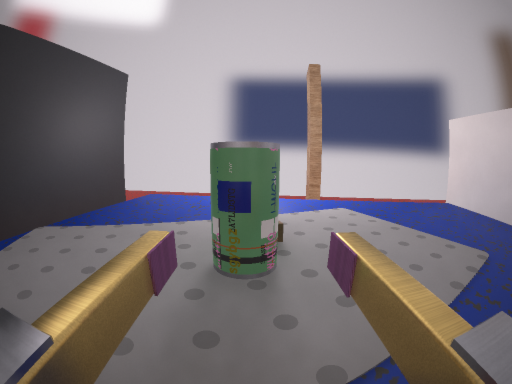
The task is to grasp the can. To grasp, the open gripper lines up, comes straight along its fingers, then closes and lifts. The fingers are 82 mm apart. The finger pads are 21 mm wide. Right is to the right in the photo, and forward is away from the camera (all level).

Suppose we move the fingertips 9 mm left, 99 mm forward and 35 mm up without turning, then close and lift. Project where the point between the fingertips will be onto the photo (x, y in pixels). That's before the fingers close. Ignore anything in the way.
(244, 171)

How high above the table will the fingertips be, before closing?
96 mm

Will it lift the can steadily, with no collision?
Yes

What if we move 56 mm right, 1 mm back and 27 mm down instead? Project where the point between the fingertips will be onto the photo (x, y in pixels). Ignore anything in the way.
(347, 290)

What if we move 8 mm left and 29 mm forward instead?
(240, 233)

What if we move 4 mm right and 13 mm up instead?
(259, 227)

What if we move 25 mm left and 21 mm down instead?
(207, 283)

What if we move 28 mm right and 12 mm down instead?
(304, 271)

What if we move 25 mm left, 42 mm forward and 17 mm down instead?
(218, 249)

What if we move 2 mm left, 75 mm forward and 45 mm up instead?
(252, 161)

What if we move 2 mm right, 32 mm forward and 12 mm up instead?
(256, 213)
